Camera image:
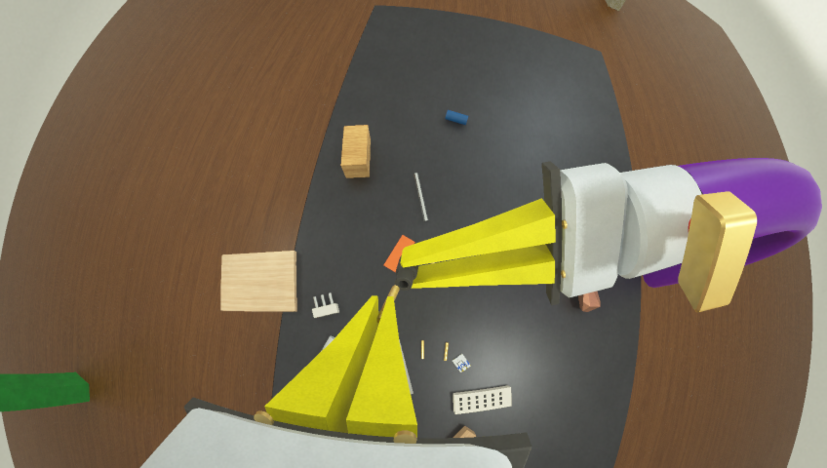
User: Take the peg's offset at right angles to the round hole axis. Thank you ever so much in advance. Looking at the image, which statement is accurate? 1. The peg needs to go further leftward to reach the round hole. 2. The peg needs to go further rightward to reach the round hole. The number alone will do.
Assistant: 2

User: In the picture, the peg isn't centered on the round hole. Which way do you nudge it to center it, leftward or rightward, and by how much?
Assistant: Rightward, 4 mm

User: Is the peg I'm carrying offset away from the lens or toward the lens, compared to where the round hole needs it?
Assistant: It's offset away from the lens.

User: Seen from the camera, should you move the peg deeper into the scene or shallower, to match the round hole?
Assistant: Shallower

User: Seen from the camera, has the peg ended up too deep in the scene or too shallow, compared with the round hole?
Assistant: Too deep
